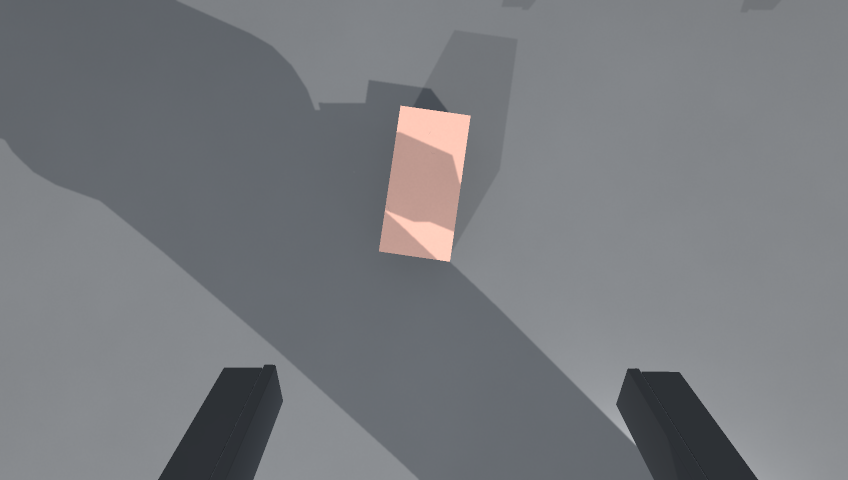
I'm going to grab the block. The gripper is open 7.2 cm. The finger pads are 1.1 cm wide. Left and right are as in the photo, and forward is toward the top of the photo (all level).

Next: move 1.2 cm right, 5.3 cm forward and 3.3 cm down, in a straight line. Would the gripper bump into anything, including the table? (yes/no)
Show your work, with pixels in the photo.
Path of the gripper's tip: (450, 384) to (484, 168)
Height above the table: 6.9 cm to 3.6 cm
Nothing is in the way.
Answer: no
